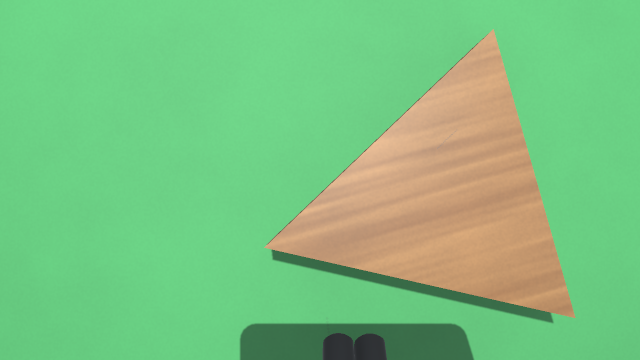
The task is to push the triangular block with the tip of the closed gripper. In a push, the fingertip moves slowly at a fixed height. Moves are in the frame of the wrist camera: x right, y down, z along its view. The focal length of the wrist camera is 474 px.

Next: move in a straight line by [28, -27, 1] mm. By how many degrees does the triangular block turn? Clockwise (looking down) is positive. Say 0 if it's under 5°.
-16
